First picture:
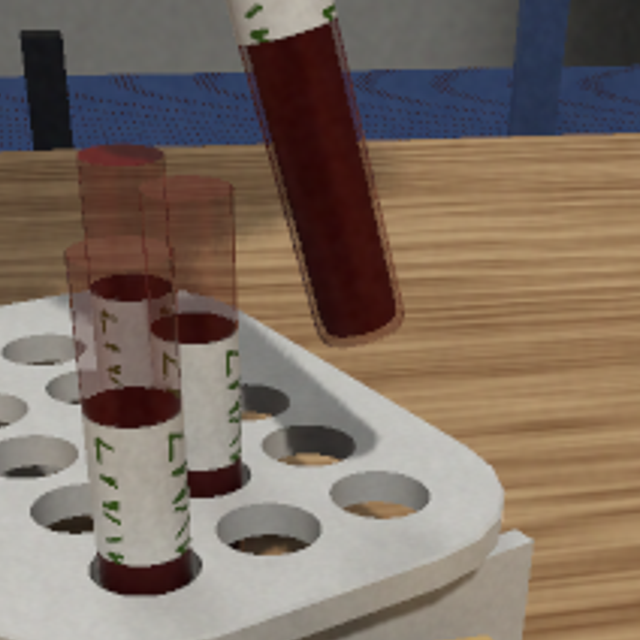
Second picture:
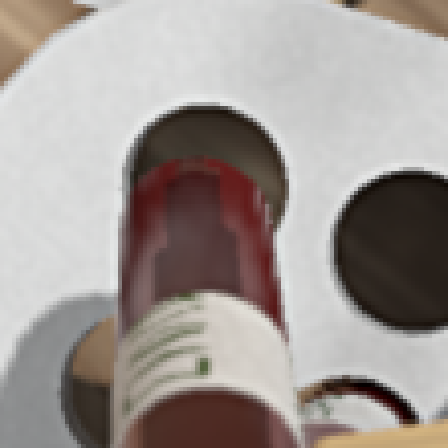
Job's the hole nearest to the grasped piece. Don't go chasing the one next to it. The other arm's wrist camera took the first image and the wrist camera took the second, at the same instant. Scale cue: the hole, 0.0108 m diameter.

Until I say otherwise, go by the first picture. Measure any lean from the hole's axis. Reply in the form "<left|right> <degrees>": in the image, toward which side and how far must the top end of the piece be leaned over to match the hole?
right 15.4
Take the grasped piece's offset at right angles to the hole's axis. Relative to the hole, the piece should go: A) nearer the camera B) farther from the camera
B
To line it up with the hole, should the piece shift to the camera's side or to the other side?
the other side
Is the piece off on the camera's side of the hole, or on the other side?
the camera's side
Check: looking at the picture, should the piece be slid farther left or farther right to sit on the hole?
Farther right
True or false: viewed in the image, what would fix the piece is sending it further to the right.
True
